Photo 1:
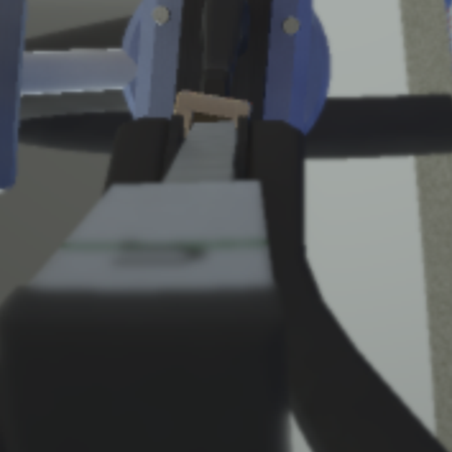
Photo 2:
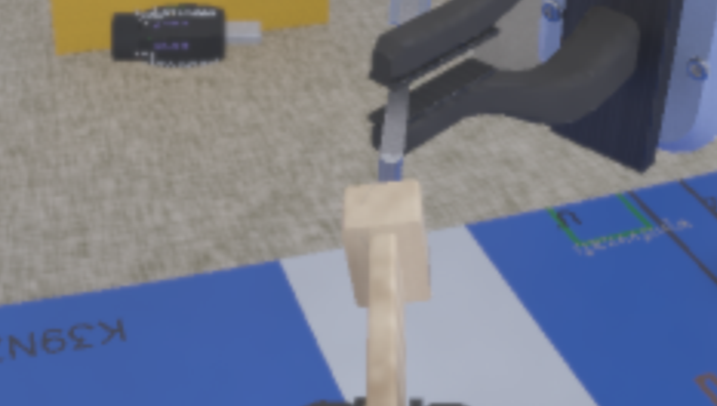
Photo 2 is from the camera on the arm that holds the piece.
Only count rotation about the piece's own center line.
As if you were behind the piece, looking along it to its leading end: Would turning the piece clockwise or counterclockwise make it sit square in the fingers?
clockwise
